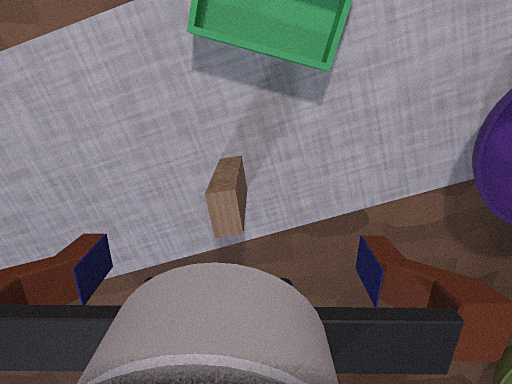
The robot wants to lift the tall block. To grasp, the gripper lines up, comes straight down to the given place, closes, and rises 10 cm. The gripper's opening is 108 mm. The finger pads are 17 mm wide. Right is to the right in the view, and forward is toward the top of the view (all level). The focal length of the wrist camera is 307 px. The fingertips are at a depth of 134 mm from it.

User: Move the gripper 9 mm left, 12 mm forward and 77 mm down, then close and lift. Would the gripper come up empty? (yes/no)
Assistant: no
